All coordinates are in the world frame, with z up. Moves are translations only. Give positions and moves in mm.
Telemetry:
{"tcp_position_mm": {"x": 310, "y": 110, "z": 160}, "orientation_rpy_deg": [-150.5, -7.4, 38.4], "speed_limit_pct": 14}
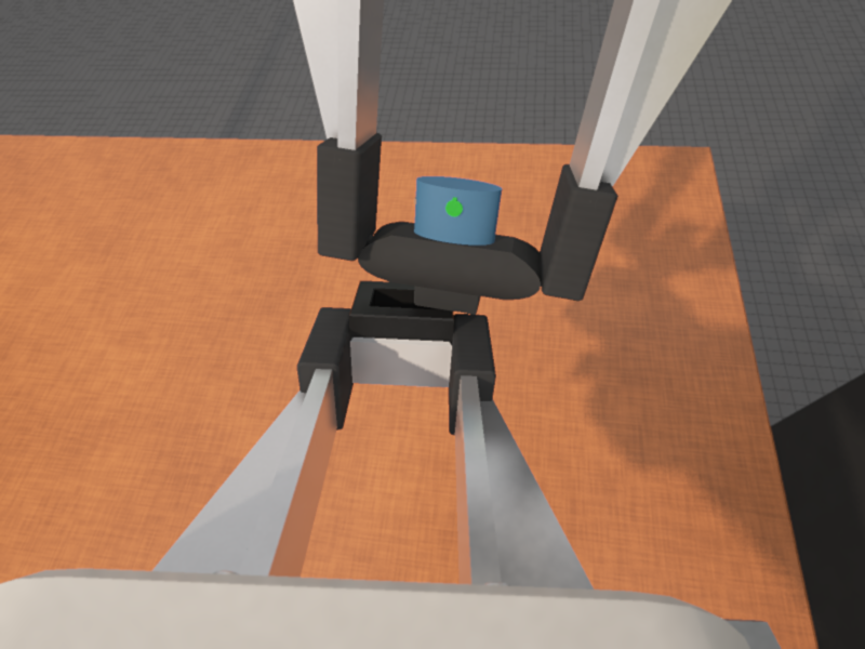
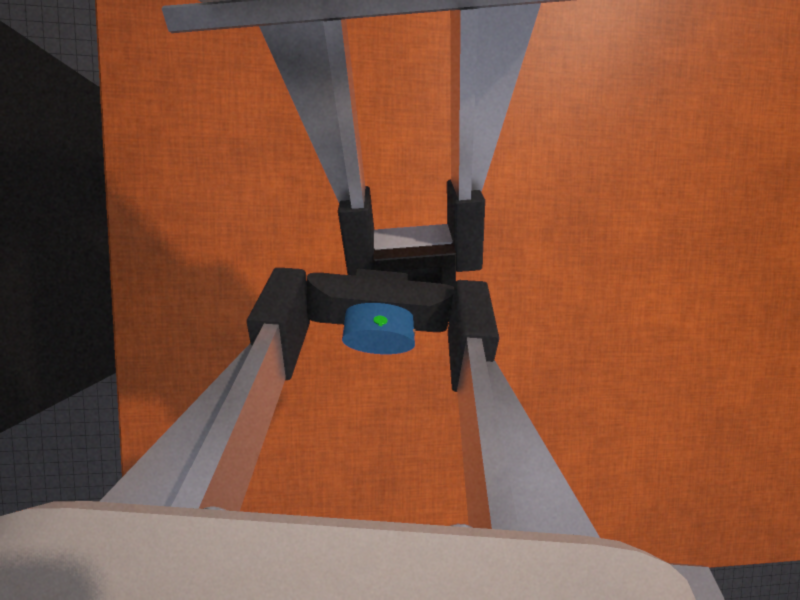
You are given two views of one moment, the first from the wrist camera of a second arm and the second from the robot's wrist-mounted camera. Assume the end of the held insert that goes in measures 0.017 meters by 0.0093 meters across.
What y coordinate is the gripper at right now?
110
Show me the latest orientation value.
[-150.5, -7.4, 38.4]
